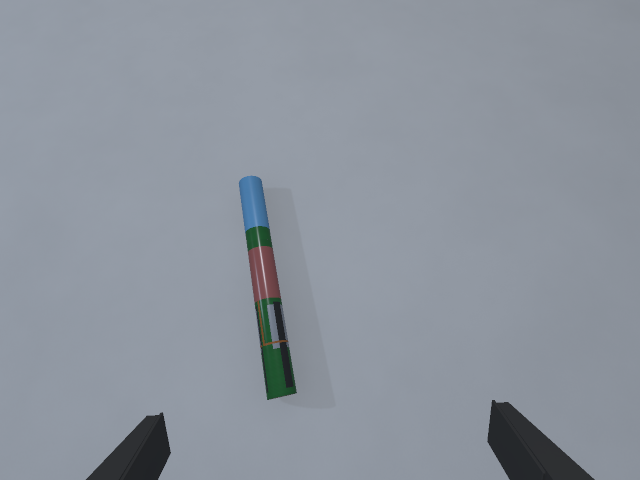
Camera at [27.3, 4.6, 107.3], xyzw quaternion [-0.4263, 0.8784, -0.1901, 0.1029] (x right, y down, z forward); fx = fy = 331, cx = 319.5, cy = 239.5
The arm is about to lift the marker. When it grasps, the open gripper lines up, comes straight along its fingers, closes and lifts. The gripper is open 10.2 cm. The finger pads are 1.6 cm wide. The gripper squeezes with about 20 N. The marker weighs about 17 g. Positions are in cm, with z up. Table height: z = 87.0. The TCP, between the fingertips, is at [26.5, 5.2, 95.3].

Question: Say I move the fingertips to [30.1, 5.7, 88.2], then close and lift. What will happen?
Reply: It's held firmly, and lifts cleanly.

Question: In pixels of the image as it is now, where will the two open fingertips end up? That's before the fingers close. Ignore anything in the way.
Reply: [185, 365] and [372, 358]
